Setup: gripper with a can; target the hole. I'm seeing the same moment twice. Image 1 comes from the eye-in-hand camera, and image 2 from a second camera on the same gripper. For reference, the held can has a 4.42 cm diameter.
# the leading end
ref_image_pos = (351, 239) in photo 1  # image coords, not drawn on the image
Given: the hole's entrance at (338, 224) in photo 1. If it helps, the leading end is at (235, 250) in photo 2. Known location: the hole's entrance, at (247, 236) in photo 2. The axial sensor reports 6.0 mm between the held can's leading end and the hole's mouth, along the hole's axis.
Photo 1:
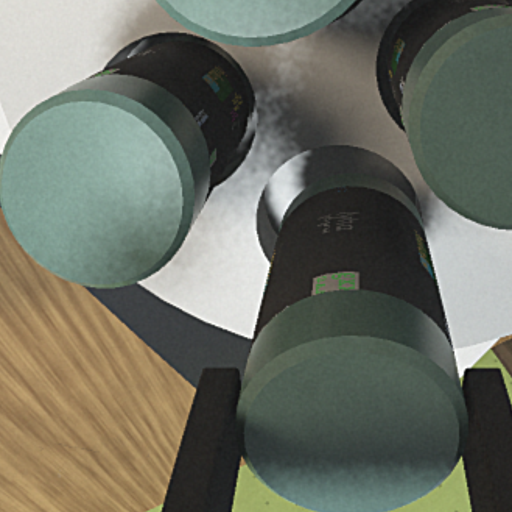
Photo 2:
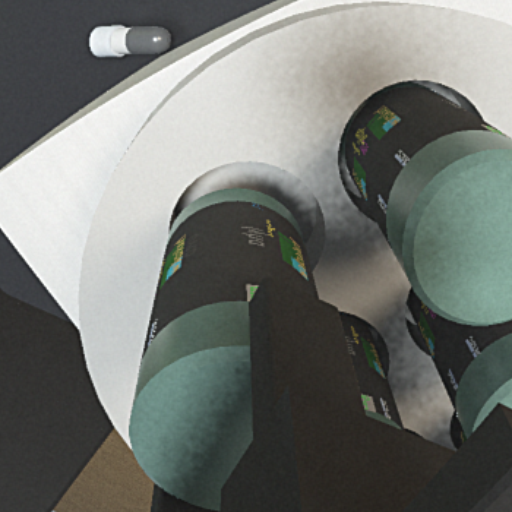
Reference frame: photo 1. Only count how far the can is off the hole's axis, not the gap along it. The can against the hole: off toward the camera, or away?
away
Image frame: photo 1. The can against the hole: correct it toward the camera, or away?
toward the camera
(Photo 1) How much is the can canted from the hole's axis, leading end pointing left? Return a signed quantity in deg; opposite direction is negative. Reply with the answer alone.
0
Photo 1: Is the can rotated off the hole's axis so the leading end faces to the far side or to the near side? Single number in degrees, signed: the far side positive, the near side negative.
0
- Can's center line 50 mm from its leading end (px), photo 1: (351, 324)
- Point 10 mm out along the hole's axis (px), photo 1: (338, 237)
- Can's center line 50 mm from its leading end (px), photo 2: (236, 331)
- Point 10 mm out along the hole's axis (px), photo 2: (248, 248)
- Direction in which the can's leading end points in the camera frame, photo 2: [-0.01, -0.62, 0.78]
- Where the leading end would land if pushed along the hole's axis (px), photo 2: (235, 243)
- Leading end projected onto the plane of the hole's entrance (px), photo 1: (351, 232)
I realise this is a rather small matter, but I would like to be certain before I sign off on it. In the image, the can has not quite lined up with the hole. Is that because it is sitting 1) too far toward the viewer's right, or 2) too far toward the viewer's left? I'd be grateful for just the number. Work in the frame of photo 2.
2
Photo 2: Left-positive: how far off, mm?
4.0 mm
